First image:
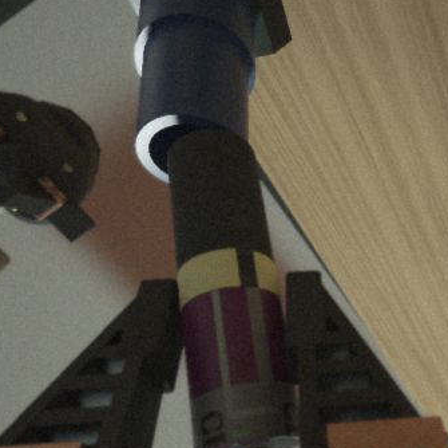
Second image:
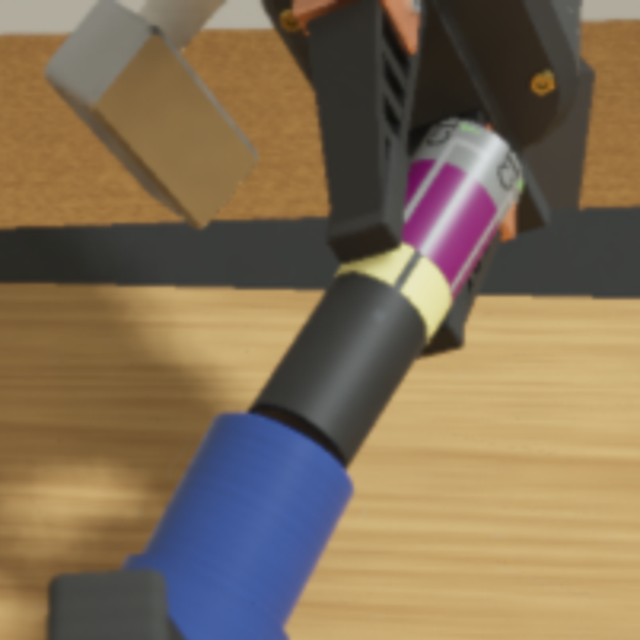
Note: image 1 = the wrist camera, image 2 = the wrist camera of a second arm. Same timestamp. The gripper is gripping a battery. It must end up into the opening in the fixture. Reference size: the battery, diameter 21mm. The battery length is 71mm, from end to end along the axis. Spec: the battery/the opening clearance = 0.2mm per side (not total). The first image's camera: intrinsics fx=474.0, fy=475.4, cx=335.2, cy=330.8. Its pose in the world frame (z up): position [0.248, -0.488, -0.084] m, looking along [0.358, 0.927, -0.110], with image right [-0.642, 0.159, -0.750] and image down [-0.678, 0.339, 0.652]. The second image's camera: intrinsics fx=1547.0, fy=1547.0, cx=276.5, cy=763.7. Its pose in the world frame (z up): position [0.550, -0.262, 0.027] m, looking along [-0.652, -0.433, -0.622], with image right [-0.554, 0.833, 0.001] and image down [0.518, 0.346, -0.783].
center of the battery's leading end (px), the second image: [294, 444]
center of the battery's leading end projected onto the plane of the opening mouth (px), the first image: [213, 143]
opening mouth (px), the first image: [193, 156]
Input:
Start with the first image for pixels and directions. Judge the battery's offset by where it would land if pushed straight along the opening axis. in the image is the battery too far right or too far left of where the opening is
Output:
too far right
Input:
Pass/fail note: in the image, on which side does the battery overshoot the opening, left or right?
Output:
Right
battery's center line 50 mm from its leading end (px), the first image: [238, 353]
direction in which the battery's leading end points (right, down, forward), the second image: [-0.50, 0.83, -0.26]
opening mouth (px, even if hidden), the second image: [284, 456]
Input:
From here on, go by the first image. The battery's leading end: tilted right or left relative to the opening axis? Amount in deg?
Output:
left, 7 degrees
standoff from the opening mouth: 5.4 mm
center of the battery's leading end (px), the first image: [212, 161]
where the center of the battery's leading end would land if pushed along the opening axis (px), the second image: [281, 469]
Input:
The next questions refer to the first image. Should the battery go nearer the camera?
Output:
No
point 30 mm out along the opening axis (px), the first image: [189, 260]
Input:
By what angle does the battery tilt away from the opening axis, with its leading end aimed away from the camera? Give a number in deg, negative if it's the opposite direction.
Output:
2
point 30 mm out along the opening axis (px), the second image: [359, 313]
